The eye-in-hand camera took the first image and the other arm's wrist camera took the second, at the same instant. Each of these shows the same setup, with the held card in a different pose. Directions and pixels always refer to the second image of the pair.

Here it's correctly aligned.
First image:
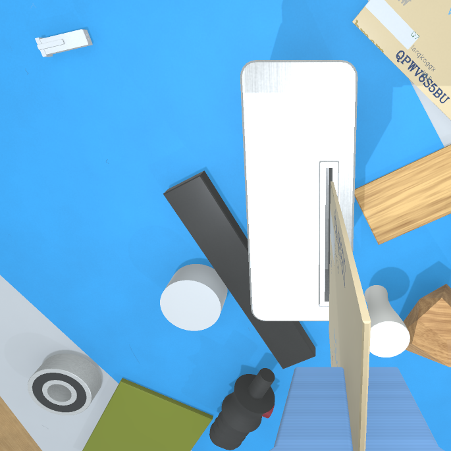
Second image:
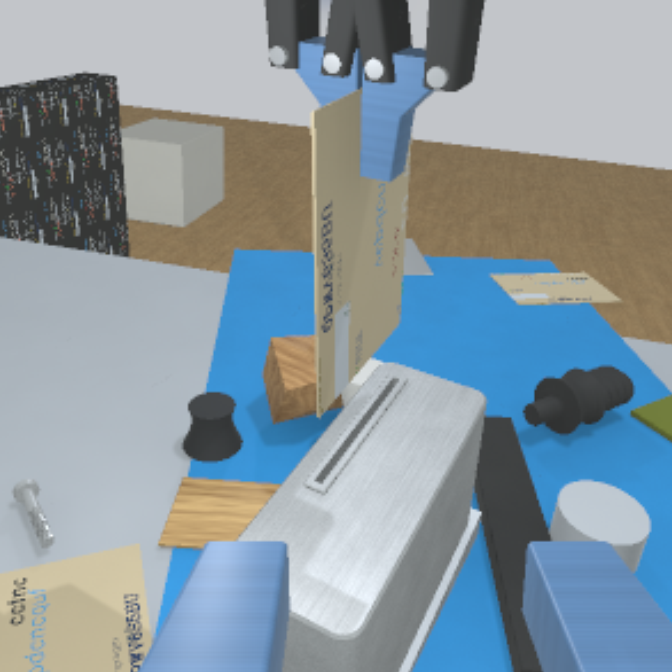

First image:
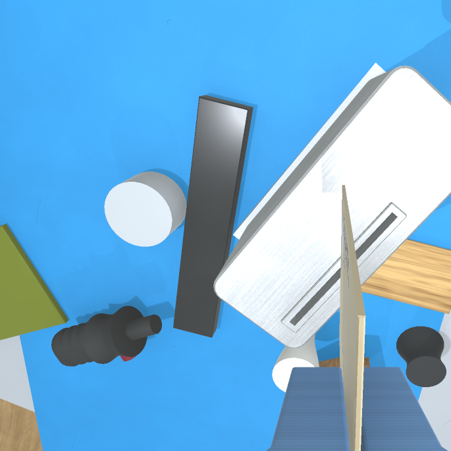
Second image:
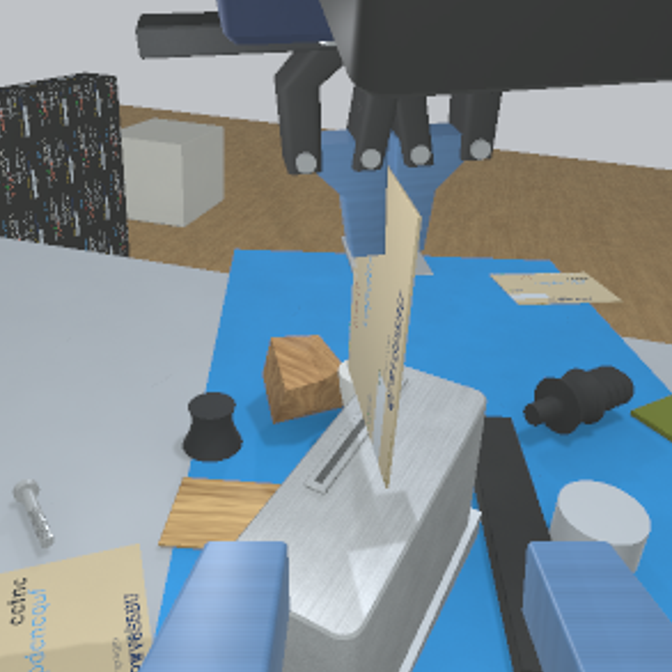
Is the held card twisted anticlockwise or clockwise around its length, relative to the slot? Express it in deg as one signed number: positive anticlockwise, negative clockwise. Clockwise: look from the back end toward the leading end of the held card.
+40.1
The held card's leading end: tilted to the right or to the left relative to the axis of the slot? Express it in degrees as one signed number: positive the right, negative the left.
-2.3
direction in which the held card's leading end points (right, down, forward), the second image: [-0.05, 0.84, 0.54]

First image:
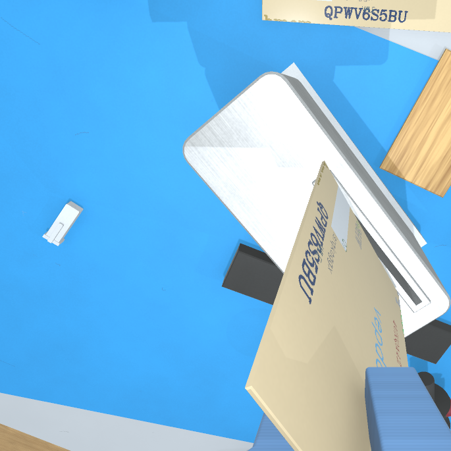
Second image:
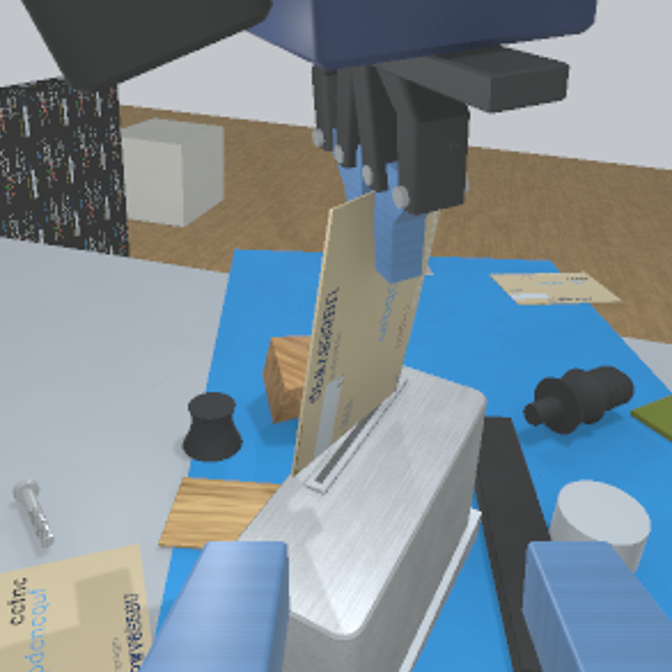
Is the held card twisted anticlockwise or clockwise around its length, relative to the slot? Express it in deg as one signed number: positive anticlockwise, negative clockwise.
-9.0
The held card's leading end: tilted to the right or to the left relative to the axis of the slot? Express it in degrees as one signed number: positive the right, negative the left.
-7.8
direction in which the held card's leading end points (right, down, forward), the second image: [-0.15, 0.83, 0.53]

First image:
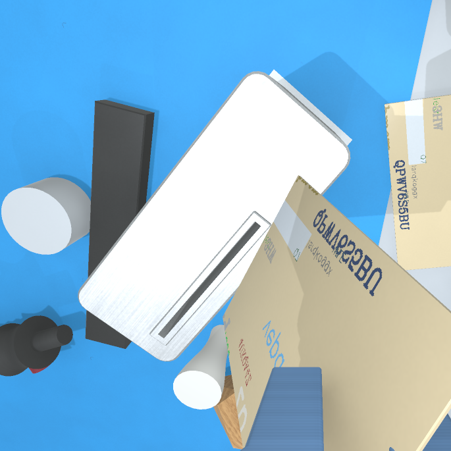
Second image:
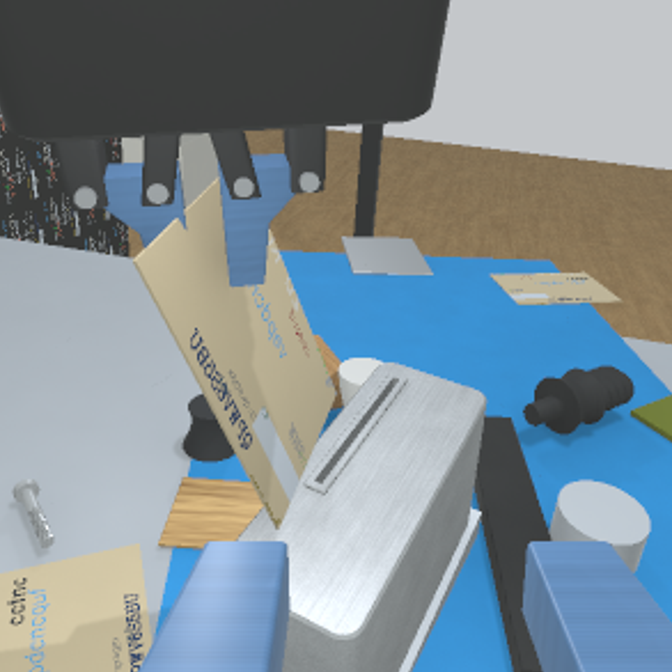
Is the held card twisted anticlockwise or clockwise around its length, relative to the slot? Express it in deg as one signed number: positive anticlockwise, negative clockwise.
+11.8
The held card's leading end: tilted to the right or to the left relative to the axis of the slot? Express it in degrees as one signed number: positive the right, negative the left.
+17.9
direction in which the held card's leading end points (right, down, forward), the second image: [0.29, 0.83, 0.48]
